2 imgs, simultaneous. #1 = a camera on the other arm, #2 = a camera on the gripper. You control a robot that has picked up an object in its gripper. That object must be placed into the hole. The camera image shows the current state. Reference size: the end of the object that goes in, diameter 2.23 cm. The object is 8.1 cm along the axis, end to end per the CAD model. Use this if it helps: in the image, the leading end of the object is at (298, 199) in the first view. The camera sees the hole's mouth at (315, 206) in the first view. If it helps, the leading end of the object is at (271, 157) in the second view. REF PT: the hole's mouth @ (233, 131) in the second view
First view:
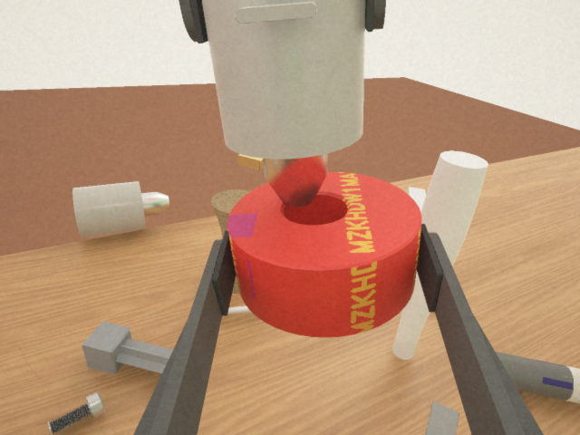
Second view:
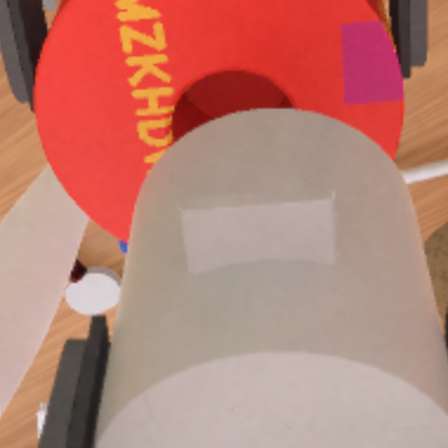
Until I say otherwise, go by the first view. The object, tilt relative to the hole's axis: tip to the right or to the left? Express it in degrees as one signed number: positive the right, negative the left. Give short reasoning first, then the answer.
Tip at (298, 199)
50 mm back along its center line: (287, 52)
If it were straight, that would be at (287, 52)
The difference has a component of 0.0 px to the left
At about 3.31 px/mm, that's 0.0 / 3.31 = 0.0 mm
Its rear end leans asin(0.0 / 50) = 0° that way
Final answer: 0

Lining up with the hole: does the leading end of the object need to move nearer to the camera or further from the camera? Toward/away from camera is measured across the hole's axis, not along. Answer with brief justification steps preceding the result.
The first view: tip at (298, 199), hole at (315, 206)
The second view: tip at (271, 157), hole at (233, 131)
Let g be the gap along the axis, d the offset away from the first view's camera, and s the offset to the right in the first view
s ≈ -6.0 mm
In the first view it looks 3.0 mm out along the axis: 0.88 g + 0.48 d + 0.01 s = 3.0
In the second view it looks 4.5 mm out along the axis: 0.48 g + 0.86 d + 0.16 s = 4.5
Solving: g = 0.0 mm, d = 6.3 mm
Final answer: Nearer

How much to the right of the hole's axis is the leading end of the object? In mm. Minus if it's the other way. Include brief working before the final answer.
Tip at (298, 199), hole at (315, 206)
Gap along the axis ≈ 0.1 mm
Pushed straight in, it lands at (298, 199)
Its miss has a component of 16.6 px to the left
Scale that way ≈ 2.79 px/mm
Offset = 16.6 / 2.79 = 5.9 mm
Final answer: -5.9
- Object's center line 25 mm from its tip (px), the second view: (273, 234)
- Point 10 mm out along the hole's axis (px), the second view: (233, 159)
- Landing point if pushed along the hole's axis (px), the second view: (271, 156)

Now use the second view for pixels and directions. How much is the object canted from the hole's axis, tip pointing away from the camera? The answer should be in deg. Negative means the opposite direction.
0
